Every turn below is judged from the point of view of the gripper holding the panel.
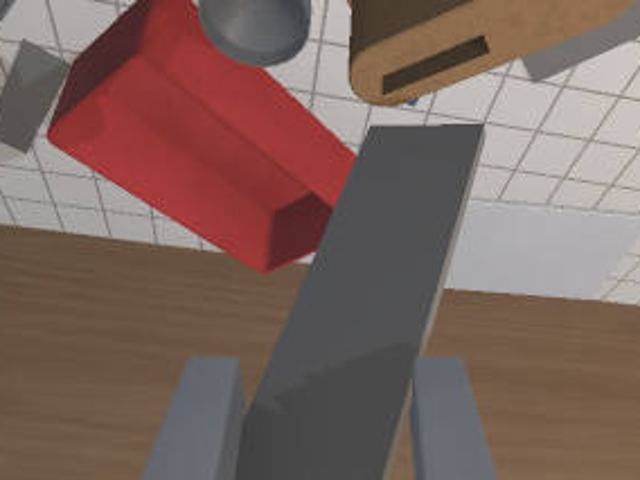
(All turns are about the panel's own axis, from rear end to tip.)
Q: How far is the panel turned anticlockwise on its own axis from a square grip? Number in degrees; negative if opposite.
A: +15
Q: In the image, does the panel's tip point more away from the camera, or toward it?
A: Away
